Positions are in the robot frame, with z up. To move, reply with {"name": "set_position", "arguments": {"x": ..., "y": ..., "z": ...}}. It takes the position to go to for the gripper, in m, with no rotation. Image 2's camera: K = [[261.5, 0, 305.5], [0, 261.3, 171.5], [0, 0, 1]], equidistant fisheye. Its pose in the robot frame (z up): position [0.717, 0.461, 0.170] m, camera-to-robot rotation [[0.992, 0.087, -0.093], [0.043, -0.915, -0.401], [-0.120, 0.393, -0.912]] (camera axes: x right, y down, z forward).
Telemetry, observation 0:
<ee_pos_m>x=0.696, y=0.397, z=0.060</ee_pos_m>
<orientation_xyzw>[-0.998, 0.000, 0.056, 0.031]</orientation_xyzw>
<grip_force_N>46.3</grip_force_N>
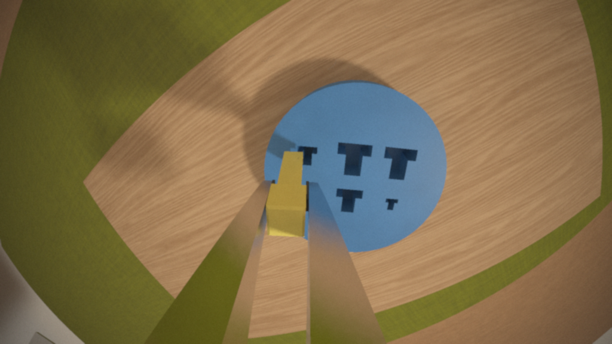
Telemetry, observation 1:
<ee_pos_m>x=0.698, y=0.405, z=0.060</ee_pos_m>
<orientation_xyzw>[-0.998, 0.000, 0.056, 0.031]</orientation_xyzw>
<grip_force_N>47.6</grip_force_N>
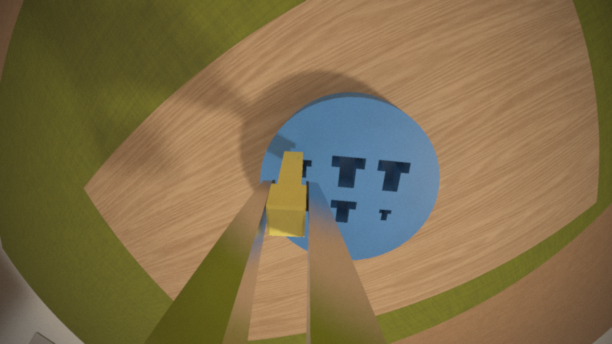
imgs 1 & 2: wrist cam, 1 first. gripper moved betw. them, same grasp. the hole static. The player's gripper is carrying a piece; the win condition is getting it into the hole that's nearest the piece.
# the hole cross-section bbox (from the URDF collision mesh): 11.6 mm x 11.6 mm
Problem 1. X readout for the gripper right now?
0.698 m
